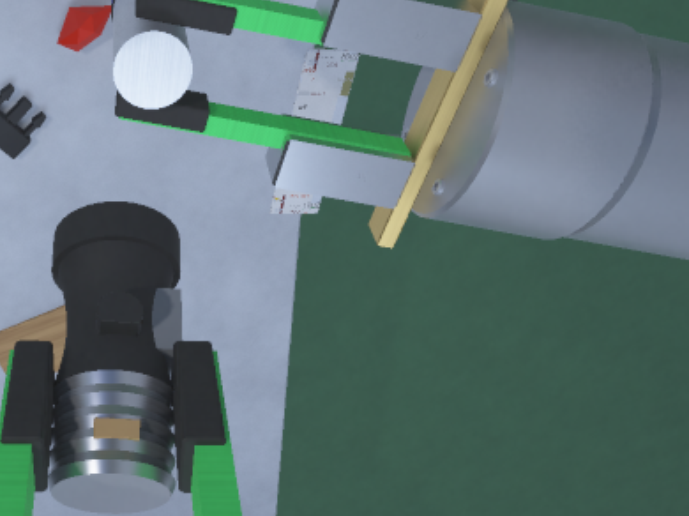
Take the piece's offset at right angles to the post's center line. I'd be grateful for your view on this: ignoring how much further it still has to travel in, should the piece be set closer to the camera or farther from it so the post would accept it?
closer

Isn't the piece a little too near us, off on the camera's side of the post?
No

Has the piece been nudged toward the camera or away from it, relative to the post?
Away from it

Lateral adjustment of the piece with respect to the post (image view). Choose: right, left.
Right

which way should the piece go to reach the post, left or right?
right

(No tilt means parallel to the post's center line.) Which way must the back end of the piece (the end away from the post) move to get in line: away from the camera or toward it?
Toward it

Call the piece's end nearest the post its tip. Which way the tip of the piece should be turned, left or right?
It should be turned to the left.
